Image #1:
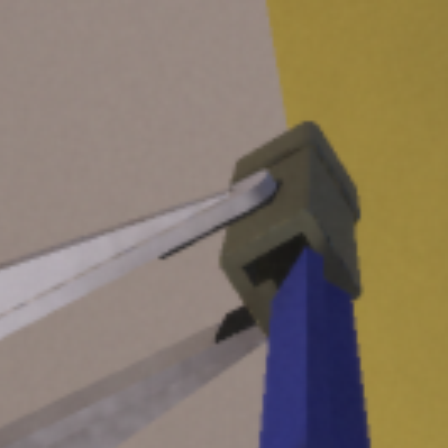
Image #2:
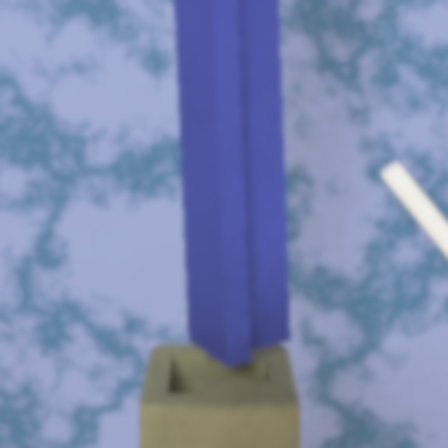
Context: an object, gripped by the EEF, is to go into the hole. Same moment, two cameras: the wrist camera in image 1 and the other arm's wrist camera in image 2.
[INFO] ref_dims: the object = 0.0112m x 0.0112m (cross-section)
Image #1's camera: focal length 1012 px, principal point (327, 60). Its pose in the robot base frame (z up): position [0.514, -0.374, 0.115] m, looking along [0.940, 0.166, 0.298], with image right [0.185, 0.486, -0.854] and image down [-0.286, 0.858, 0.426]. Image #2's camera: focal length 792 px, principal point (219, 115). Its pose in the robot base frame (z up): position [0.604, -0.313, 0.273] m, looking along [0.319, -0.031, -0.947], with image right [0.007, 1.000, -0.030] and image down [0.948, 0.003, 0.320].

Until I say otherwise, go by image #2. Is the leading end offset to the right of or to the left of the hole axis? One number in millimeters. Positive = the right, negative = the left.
3.3
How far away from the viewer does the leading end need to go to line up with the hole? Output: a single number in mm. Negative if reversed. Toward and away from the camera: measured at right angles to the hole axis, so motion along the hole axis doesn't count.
-3.4
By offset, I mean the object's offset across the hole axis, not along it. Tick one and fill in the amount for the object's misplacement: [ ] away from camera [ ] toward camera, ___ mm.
Away from camera, 3.4 mm
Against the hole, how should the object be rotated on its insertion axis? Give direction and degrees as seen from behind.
Clockwise 27°
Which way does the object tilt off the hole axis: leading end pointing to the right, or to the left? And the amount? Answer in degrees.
2 degrees right
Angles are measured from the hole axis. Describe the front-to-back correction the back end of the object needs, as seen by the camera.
Leaning toward the camera
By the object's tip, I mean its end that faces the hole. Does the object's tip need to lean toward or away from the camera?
It needs to lean away from the camera.
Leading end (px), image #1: (317, 289)
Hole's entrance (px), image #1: (290, 278)
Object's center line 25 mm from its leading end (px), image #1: (318, 351)
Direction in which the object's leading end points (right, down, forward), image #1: [-0.02, -0.13, 0.99]
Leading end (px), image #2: (245, 344)
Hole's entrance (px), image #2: (219, 371)
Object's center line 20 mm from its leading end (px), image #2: (239, 191)
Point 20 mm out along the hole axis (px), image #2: (219, 216)
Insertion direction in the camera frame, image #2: [0.00, 1.00, 0.10]
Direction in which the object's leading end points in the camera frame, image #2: [0.04, 1.00, 0.06]
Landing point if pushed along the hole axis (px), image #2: (245, 361)
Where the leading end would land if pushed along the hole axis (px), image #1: (317, 284)
